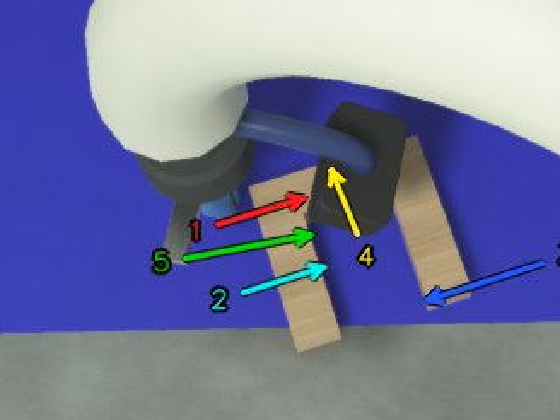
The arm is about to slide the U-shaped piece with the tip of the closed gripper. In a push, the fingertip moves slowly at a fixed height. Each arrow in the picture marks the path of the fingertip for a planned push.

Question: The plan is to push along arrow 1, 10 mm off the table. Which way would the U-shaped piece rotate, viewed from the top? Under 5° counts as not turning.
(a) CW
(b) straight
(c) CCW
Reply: a
